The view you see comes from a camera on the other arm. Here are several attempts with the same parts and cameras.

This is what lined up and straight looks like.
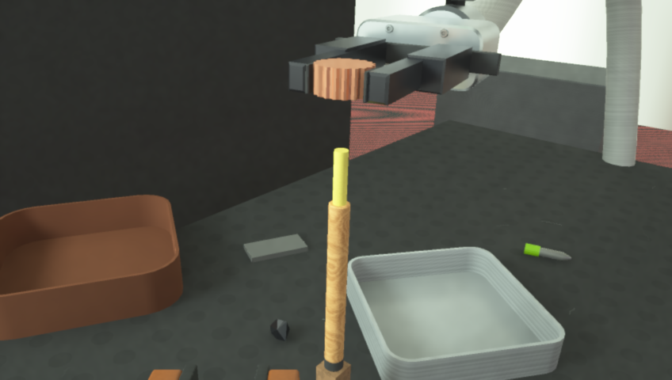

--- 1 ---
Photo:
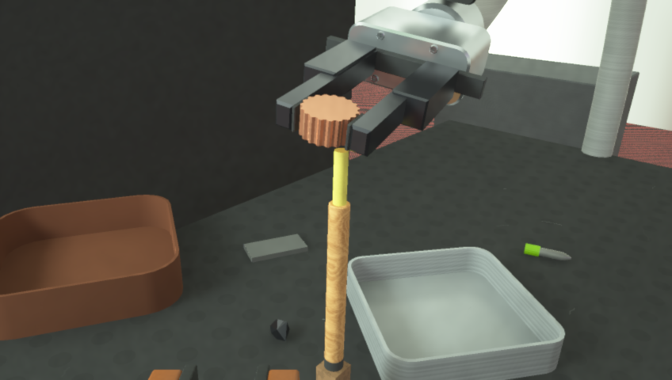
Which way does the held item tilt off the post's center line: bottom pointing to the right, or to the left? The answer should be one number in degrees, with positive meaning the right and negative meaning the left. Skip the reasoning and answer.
-3
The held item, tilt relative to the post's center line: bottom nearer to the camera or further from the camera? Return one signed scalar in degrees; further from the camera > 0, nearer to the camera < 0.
12
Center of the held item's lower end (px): (327, 132)
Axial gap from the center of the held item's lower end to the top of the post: 7.4 mm

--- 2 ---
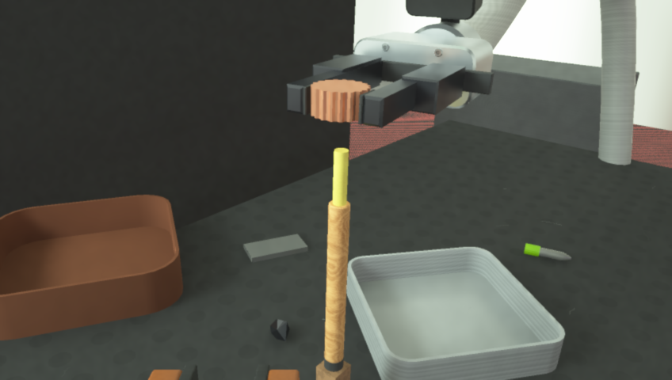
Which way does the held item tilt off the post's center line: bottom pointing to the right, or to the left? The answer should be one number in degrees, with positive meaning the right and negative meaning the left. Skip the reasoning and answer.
0
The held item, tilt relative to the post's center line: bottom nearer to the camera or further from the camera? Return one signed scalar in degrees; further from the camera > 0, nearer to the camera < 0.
0
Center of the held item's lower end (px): (339, 114)
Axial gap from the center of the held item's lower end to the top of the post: 16.6 mm

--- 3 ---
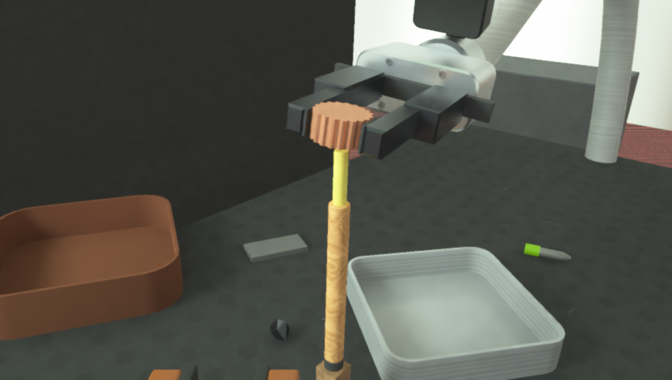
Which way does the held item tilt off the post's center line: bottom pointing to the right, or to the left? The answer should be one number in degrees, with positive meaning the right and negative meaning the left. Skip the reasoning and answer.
-6
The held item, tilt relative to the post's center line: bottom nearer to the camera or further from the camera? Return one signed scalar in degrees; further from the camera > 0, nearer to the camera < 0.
3
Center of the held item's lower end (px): (339, 138)
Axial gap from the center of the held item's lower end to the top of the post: 6.8 mm

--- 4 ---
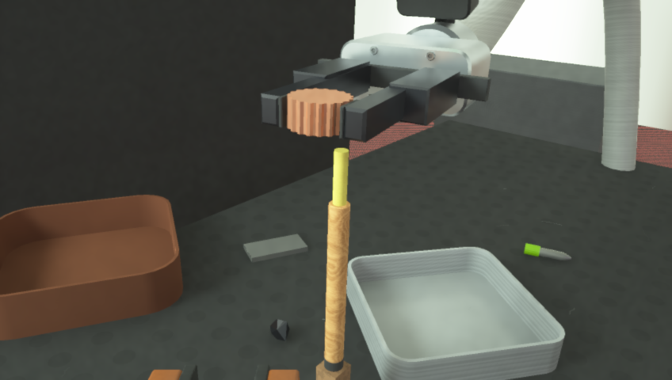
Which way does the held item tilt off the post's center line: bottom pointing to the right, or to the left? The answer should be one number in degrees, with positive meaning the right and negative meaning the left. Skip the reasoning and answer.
-1
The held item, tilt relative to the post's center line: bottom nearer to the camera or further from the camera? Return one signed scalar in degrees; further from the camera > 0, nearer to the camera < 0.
0
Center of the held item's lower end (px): (319, 126)
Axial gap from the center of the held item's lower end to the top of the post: 17.3 mm

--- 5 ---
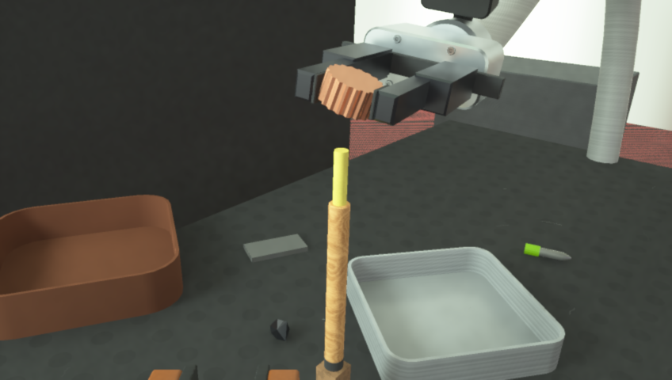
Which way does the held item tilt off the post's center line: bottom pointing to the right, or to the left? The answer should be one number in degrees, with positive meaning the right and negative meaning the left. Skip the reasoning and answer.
-18
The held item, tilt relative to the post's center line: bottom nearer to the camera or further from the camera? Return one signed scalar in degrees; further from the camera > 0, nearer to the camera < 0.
9
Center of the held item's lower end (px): (346, 105)
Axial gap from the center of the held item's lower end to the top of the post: 22.3 mm

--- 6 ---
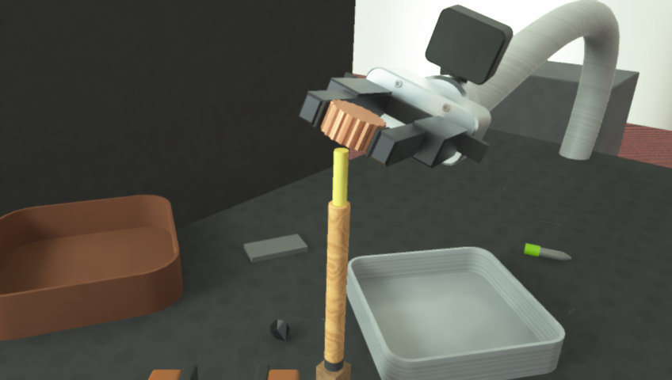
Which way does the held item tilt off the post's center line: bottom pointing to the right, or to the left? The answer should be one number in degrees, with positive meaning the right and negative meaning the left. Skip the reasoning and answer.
-21
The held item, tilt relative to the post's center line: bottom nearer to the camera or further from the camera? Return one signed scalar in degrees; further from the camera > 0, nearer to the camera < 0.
-1
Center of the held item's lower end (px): (347, 138)
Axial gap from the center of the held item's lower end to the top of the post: 6.5 mm

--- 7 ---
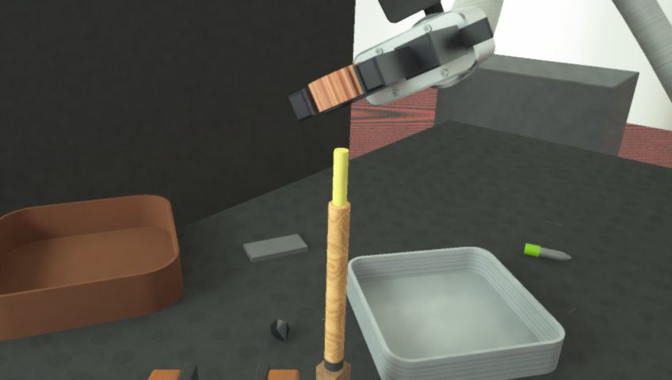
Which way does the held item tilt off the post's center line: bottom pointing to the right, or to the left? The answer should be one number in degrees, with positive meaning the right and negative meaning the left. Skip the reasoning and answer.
25
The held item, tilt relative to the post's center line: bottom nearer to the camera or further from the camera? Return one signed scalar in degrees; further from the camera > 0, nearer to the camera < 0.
-13
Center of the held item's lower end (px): (346, 100)
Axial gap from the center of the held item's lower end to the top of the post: 23.4 mm
